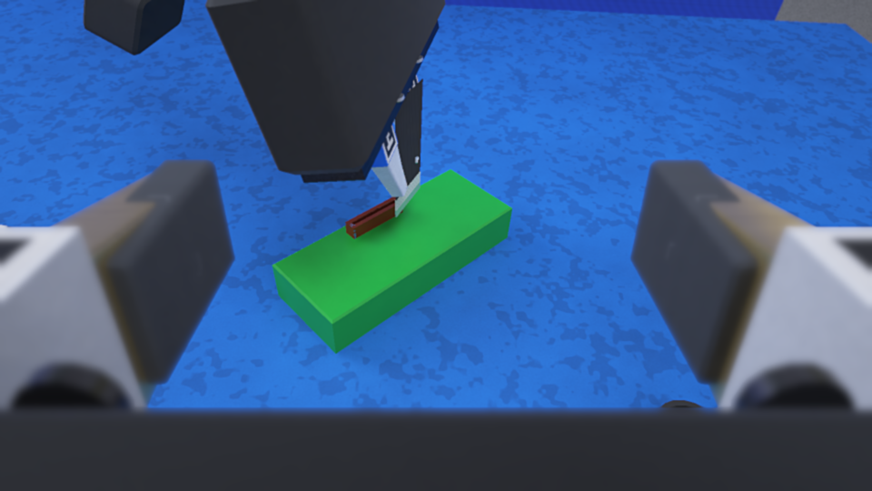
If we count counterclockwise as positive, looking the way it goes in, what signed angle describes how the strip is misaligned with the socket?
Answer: 22°

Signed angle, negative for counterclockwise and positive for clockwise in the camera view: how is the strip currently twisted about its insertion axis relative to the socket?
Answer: -22°

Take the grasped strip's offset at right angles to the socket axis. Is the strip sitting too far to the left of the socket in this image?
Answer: No

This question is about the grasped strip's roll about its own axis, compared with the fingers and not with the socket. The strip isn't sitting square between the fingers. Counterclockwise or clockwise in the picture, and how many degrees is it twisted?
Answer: Clockwise, 13°

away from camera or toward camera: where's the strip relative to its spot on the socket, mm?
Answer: toward camera, 4 mm

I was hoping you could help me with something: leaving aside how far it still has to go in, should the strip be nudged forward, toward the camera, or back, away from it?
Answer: back
